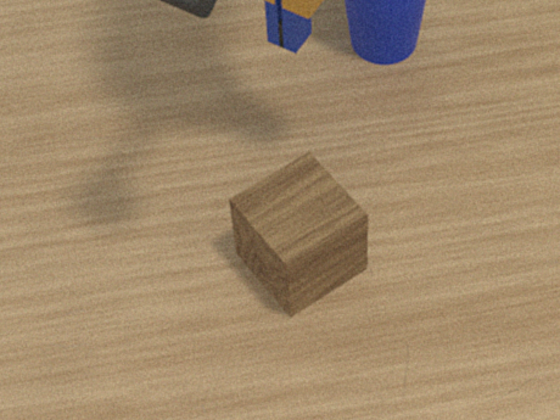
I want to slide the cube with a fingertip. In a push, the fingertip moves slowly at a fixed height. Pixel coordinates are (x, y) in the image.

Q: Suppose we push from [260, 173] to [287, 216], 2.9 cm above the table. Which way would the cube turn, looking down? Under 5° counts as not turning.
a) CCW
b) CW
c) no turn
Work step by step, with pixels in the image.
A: In the image, it goes mostly down.
The center of mass is at [300, 234].
The push's line passes through the center of mass.
Pushing down, through the center of mass, slides it with almost no turn.
Answer: c
